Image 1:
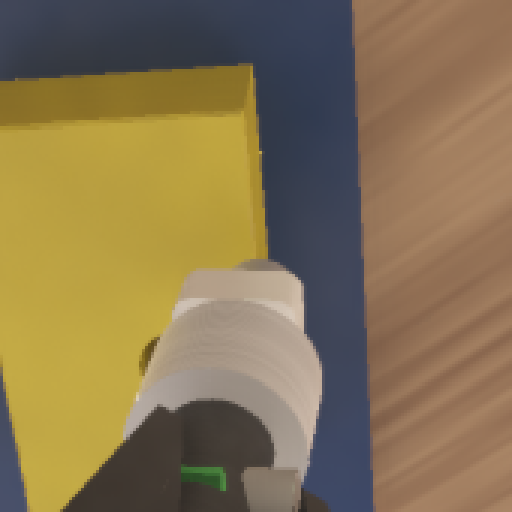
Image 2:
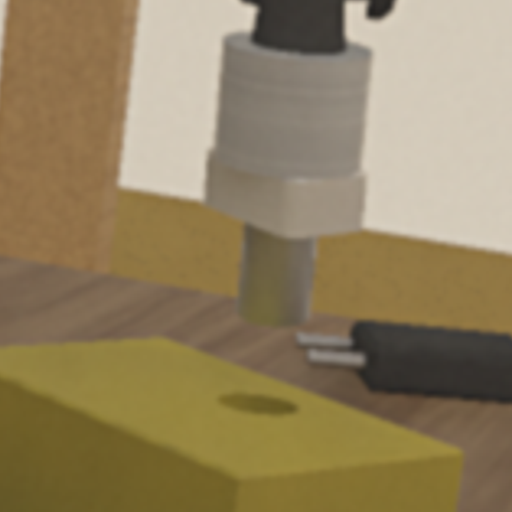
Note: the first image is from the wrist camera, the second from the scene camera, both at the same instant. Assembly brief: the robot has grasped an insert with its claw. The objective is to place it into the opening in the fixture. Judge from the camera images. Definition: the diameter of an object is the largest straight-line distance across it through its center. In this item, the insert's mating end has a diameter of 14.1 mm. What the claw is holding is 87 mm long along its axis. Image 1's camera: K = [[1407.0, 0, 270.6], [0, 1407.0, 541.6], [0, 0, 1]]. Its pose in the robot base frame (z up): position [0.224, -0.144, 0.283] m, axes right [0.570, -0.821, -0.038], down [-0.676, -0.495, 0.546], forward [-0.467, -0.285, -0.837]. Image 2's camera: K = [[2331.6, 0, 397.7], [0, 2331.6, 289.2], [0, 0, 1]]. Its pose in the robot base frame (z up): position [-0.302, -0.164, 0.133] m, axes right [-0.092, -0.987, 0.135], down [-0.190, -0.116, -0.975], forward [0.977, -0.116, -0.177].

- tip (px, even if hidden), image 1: (261, 293)
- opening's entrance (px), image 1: (177, 367)
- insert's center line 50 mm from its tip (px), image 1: (218, 440)
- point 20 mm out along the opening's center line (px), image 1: (167, 415)
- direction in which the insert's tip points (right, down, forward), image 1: [0.13, -0.59, 0.80]
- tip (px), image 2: (272, 316)
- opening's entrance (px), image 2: (258, 404)
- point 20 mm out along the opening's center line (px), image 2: (272, 296)
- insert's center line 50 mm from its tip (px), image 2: (296, 59)
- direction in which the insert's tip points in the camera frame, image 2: [-0.10, 0.96, 0.28]
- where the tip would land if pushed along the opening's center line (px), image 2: (265, 372)
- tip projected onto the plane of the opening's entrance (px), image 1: (264, 269)

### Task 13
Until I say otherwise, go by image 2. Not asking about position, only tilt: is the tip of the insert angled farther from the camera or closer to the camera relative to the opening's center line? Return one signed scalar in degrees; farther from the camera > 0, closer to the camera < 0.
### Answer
6

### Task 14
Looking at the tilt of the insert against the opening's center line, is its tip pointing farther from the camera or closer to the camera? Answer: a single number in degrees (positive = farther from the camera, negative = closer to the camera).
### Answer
6

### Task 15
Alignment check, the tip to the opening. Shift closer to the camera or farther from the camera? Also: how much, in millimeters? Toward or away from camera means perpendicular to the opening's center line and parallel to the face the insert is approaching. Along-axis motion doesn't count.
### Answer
closer, 26.7 mm

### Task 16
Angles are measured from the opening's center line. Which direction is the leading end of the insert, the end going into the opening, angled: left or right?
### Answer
right

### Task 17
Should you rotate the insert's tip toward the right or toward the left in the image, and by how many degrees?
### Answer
Toward the left, 2°
